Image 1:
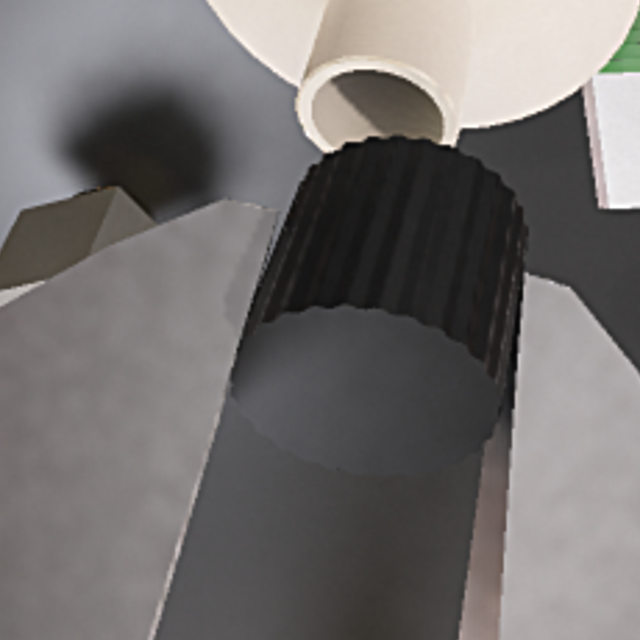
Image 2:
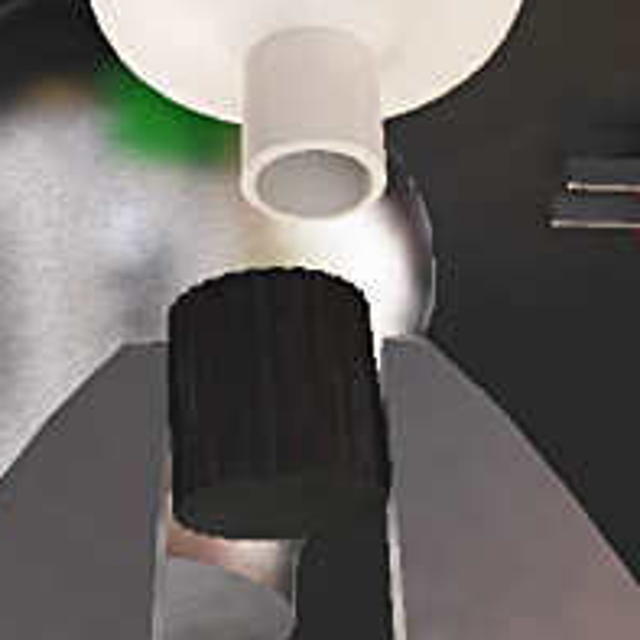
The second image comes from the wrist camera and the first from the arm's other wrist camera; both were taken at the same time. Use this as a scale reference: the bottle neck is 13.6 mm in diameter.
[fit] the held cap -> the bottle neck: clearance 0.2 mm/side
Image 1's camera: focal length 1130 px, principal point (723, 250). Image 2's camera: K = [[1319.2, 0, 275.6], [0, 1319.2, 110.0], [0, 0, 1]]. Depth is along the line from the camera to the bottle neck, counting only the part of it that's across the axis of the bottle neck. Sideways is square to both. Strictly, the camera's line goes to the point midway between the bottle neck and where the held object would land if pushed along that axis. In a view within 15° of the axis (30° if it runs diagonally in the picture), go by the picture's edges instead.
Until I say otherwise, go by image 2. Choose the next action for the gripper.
Swing the held cap's rear end 3.3 degrees left and 4.2 degrees to the near side, pivoting on its leading end. Move the held cap 4 mm right and 2 mm to the near side. Then push it straight on.
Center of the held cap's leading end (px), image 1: (413, 225)
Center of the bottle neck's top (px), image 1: (378, 120)
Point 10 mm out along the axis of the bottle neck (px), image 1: (358, 203)
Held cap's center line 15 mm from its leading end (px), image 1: (374, 370)
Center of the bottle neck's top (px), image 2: (313, 185)
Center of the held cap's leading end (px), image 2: (268, 313)
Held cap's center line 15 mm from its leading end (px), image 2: (280, 478)
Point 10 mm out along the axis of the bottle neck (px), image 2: (316, 277)
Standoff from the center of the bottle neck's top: 13 mm
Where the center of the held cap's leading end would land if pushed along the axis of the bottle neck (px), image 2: (267, 196)
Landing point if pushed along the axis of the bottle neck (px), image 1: (433, 120)
